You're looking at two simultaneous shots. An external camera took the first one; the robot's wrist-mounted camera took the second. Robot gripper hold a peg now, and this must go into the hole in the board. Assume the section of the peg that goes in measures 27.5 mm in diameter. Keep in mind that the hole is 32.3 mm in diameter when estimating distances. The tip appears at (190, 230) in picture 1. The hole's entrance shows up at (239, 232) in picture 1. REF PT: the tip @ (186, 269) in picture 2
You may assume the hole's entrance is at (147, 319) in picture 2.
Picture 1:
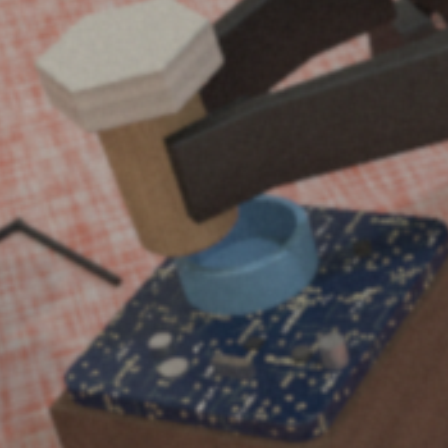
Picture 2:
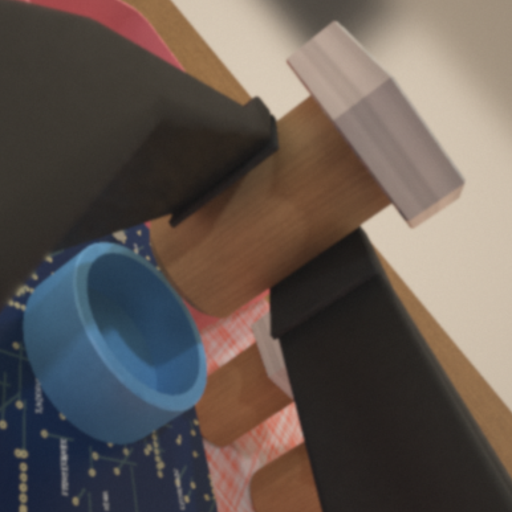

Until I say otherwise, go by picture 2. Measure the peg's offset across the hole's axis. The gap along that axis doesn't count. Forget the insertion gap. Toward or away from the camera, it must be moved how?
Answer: Toward the camera
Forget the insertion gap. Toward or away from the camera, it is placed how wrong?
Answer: Too far away from the camera
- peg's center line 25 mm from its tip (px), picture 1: (161, 150)
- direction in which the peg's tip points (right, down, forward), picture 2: [-0.78, 0.58, 0.21]
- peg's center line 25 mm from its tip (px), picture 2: (276, 203)
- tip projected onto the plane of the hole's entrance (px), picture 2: (159, 288)
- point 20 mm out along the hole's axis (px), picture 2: (223, 265)
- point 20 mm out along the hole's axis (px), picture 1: (220, 169)
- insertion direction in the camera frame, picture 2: [-0.78, 0.58, 0.24]
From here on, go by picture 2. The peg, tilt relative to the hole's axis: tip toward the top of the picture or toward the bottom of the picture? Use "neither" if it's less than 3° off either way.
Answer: neither
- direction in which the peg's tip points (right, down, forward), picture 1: [0.23, 0.72, 0.65]
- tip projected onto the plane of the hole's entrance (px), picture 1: (198, 254)
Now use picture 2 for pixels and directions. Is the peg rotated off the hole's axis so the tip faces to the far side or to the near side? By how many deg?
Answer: near side, 1.9°
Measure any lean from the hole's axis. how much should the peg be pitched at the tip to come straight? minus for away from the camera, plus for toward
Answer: -1.9°
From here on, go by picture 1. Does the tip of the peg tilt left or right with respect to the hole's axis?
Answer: right
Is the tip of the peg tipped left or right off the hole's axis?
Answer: right
